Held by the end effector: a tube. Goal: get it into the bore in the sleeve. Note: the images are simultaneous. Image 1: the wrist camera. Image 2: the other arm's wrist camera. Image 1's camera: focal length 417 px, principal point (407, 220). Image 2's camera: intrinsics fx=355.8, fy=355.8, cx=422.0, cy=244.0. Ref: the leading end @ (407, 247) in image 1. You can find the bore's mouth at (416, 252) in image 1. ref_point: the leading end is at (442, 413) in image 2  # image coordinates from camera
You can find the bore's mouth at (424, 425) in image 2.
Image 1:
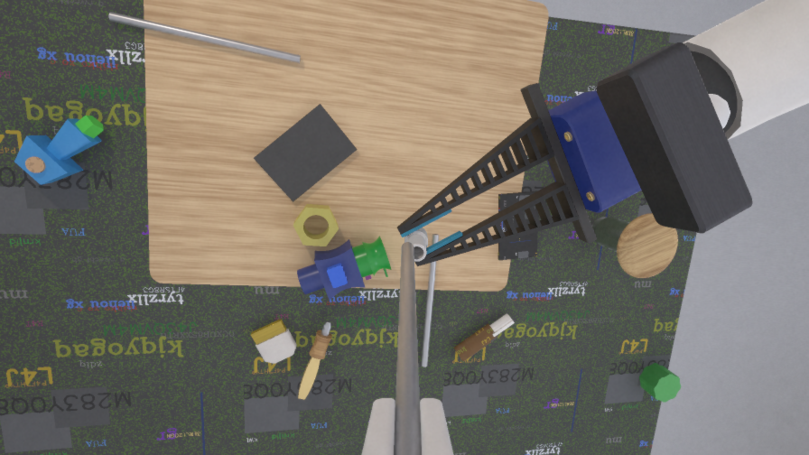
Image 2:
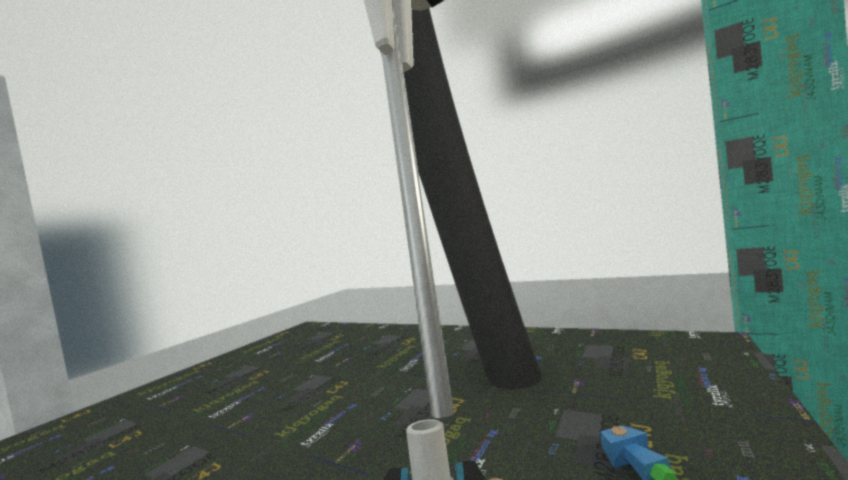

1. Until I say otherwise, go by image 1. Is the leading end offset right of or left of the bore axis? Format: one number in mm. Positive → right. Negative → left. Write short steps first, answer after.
Leading end at (407, 247), bore at (416, 252)
Gap along the axis ≈ 1.5 mm
Pushed straight in, it lands at (407, 246)
Its miss has a component of 9.1 px left
Scale that way ≈ 1.99 px/mm
Offset = 9.1 / 1.99 = 4.6 mm
Answer: -4.6
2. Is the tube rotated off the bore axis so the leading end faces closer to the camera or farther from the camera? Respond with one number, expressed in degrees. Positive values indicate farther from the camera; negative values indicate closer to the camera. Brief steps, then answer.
Leading end at (407, 247)
50 mm back along its center line: (407, 296)
If it were straight, that would be at (407, 296)
The difference has a component of 0.0 px farther from the camera
At about 2.32 px/mm, that's 0.0 / 2.32 = 0.0 mm
Its tail end leans asin(0.0 / 50) = 0° that way
Answer: 0
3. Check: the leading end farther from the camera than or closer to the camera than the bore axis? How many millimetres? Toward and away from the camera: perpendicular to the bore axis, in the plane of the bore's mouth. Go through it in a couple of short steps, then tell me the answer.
Image 1: leading end at (407, 247), bore at (416, 252)
Image 2: leading end at (442, 413), bore at (424, 425)
Let g be the gap along the axis, d the offset away from image 1's camera, and s the offset to the right in image 1
s ≈ -4.6 mm
In image 1 it looks -2.8 mm out along the axis: 0.39 g + 0.92 d + 0.03 s = -2.8
In image 2 it looks 2.0 mm out along the axis: 0.96 g + 0.15 d - 0.26 s = 2.0
Solving: g = 1.4 mm, d = -3.5 mm
Answer: Closer, 3.5 mm
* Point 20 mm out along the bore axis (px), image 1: (417, 269)
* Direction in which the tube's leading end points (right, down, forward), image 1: [0.00, -0.32, 0.95]
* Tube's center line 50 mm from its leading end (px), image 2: (416, 235)
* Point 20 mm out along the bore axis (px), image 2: (413, 347)
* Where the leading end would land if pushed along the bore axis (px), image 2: (443, 419)
